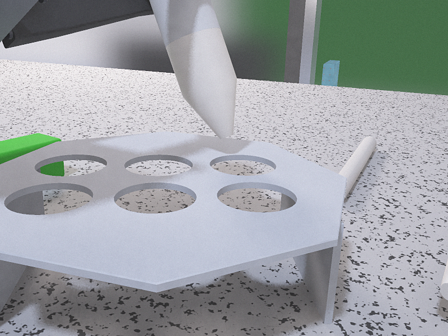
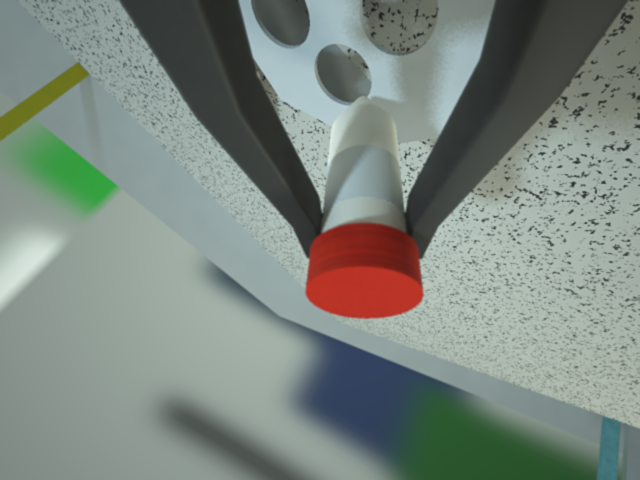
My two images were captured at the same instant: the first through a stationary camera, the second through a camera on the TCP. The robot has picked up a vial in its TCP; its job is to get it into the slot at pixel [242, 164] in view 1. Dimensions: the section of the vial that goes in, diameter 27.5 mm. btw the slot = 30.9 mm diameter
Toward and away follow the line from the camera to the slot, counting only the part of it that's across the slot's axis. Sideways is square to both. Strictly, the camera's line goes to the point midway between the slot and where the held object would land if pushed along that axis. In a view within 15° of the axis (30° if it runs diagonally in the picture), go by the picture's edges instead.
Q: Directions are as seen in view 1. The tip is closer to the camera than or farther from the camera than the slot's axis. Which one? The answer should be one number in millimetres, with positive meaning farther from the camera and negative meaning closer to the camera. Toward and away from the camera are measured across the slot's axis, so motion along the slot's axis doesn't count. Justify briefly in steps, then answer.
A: View 1: tip at [226, 136], slot at [242, 164]
View 2: tip at [363, 103], slot at [342, 77]
Let g be the gap along the axis, d the offset away from view 1's camera, and s the offset to the right in view 1
s ≈ -8.3 mm
In view 1 it looks 13.1 mm out along the axis: 0.95 g + 0.31 d + 0.01 s = 13.1
In view 2 it looks 14.7 mm across the axis (right is positive): 0.98 d - 0.18 s = 14.7
Solving: g = 9.5 mm, d = 13.5 mm
So: +13.5

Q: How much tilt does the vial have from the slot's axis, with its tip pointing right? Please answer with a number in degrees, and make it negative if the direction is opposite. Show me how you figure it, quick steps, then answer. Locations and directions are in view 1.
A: Tip at [226, 136]
50 mm back along its center line: [192, 37]
If it were straight, that would be at [230, 29]
The difference has a component of 38.7 px left
At about 2.15 px/mm, that's 38.7 / 2.15 = 18.0 mm
Its tail end leans asin(18.0 / 50) = 21° that way, so its tip points right
So: +21

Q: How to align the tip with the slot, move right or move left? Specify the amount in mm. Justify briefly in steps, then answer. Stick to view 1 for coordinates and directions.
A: Tip at [226, 136], slot at [242, 164]
Gap along the axis ≈ 9.4 mm
Pushed straight in, it lands at [225, 155]
Its miss has a component of 17.4 px left
Scale that way ≈ 2.09 px/mm
Offset = 17.4 / 2.09 = 8.3 mm
So: right, 8.3 mm

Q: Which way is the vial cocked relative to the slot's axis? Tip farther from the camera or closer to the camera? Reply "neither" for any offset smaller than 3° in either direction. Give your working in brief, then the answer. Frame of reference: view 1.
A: If it were straight, the vial would be seen about 75° from end-on
It's seen about 88° from end-on
Its tail end leans 88 - 75 = 13° farther from the camera, so its tip points closer to the camera
So: closer
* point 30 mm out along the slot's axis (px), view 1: [246, 100]
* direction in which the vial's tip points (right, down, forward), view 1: [0.32, 0.94, 0.09]
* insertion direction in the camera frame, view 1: [-0.03, 0.95, 0.31]
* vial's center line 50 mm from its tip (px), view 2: [363, 176]
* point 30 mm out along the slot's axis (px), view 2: [313, 115]
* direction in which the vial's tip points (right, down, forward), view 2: [0.08, -0.81, 0.58]
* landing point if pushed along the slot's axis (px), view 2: [371, 91]

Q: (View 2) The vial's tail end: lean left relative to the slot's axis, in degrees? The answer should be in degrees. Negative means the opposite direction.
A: -17

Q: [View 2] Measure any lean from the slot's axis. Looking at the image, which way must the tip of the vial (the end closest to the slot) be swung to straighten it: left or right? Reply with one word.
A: right
